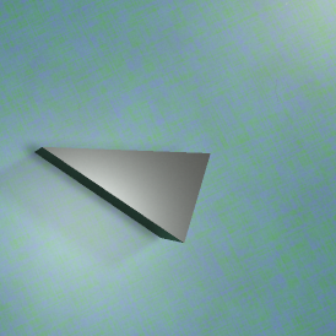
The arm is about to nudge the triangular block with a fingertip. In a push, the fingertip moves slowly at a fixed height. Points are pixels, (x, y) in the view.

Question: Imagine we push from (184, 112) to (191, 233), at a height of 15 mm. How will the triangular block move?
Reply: It slides, and turns clockwise by about 60° (seen from above).
